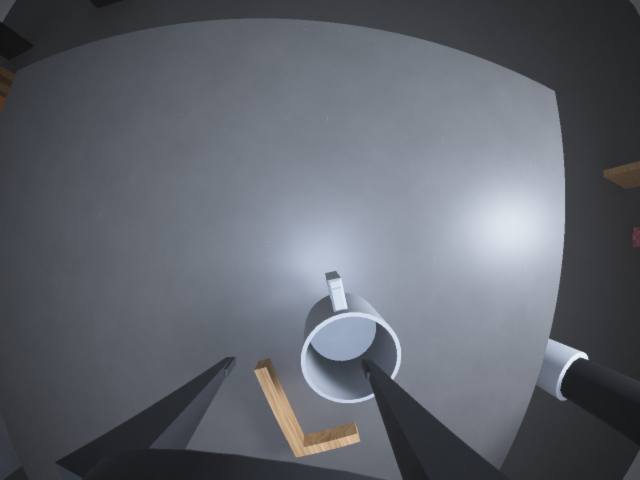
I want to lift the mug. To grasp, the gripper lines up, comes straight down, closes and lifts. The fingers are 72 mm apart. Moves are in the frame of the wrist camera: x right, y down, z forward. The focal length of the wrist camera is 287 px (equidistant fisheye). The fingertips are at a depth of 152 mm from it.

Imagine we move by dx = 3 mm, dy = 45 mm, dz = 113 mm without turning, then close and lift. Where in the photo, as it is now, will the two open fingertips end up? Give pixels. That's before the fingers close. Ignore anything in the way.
[273, 356] and [347, 357]

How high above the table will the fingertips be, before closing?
59 mm

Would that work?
Yes.
